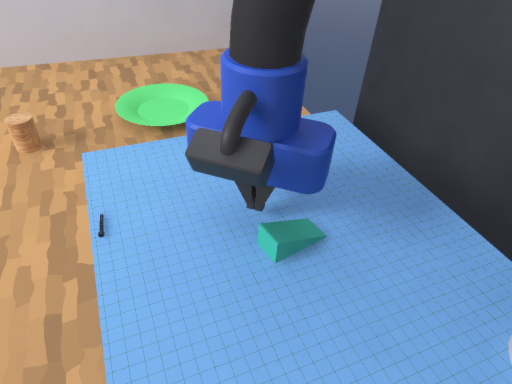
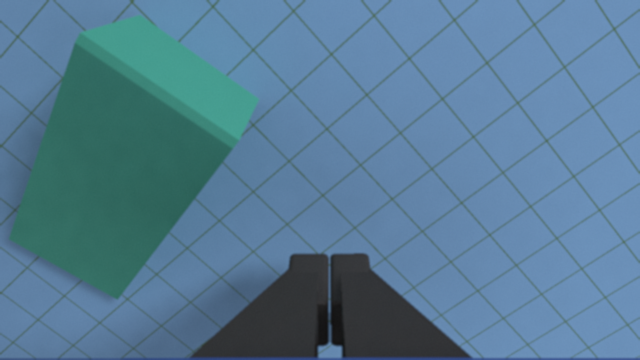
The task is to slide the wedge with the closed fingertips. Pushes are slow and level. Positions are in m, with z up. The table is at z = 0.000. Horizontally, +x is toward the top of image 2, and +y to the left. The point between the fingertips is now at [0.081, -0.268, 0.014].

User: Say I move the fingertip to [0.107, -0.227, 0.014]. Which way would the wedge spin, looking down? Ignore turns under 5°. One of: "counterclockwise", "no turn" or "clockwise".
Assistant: no turn

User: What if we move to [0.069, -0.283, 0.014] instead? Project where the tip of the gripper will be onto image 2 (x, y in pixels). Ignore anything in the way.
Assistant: [390, 317]
